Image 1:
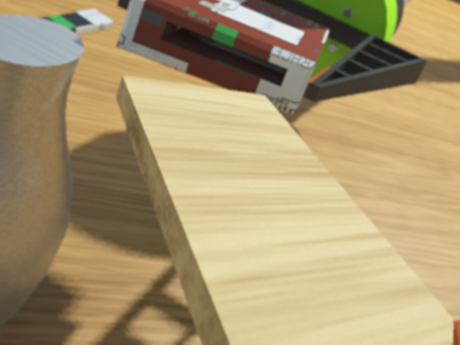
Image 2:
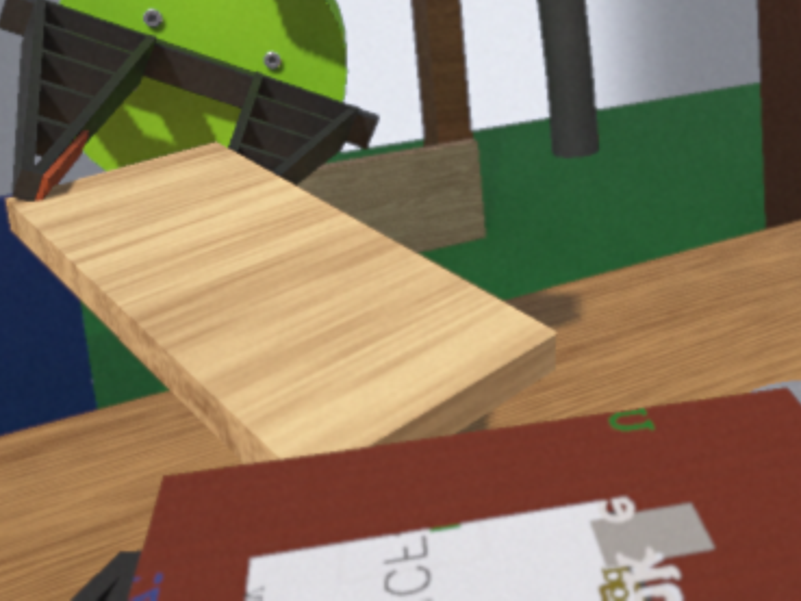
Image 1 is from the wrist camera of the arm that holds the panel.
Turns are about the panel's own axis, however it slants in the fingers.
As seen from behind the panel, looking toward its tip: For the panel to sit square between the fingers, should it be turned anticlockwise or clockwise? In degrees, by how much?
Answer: anticlockwise, 28 deg
